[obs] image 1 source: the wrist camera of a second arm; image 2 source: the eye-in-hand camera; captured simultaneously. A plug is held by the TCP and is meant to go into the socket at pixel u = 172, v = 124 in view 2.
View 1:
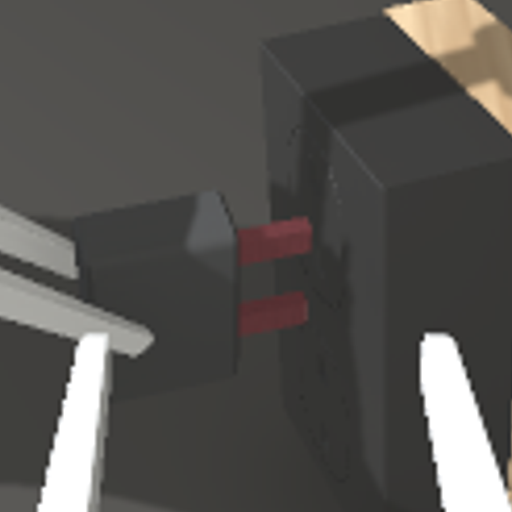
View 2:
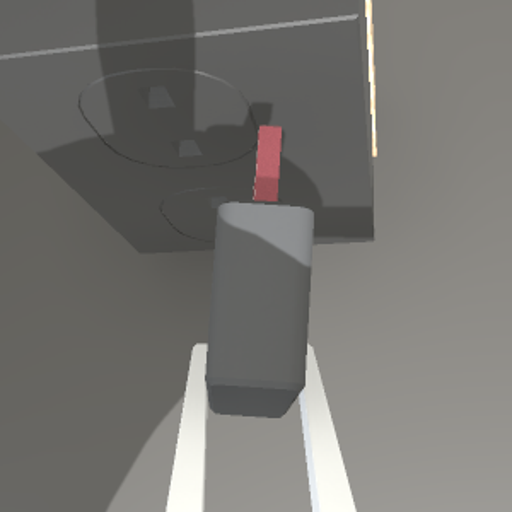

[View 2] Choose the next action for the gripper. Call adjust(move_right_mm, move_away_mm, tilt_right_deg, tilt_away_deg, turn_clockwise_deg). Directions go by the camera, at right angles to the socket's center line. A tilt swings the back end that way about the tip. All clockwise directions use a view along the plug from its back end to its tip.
adjust(-18.9, 5.1, 3, 0, -12)
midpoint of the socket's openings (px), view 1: (315, 219)
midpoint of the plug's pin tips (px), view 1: (307, 271)
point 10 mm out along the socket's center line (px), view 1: (274, 229)
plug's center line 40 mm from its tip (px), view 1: (125, 307)
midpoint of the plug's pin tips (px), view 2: (266, 158)
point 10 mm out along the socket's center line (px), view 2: (171, 171)
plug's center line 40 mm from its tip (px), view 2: (253, 358)
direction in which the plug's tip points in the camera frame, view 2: [0.07, -0.99, 0.16]
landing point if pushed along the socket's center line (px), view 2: (266, 114)
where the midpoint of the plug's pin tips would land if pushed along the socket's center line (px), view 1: (348, 261)

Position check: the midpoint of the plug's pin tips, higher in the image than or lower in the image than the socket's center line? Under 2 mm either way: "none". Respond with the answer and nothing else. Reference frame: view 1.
lower

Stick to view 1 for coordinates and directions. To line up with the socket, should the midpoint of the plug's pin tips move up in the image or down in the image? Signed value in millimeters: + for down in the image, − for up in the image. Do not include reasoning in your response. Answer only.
-10.6
